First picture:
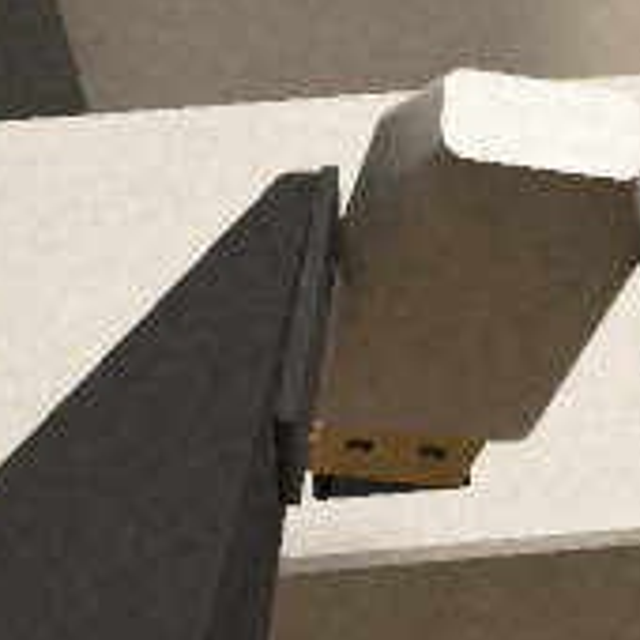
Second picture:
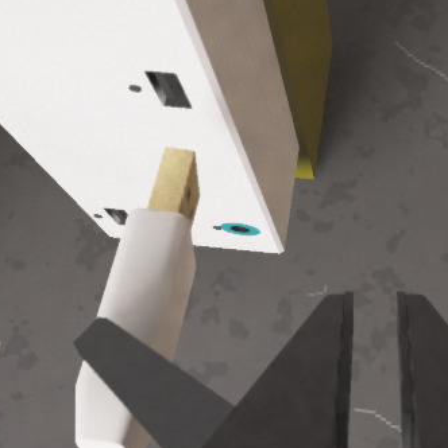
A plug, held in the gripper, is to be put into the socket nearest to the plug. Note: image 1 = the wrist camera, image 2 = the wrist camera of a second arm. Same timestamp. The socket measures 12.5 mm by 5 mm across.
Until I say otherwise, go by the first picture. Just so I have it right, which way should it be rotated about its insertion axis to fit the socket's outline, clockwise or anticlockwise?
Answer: Anticlockwise
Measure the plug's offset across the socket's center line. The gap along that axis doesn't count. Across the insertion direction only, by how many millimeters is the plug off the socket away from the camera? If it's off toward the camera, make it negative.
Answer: -4.3 mm
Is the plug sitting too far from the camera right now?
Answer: No
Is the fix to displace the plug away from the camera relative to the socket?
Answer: Yes
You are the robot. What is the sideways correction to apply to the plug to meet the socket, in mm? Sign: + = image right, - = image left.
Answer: +0.6 mm
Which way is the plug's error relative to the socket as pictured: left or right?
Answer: Left
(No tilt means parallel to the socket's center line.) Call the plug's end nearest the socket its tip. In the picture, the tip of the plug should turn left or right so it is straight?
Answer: right
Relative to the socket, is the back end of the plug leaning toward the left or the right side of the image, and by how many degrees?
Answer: Toward the right side, 14 degrees
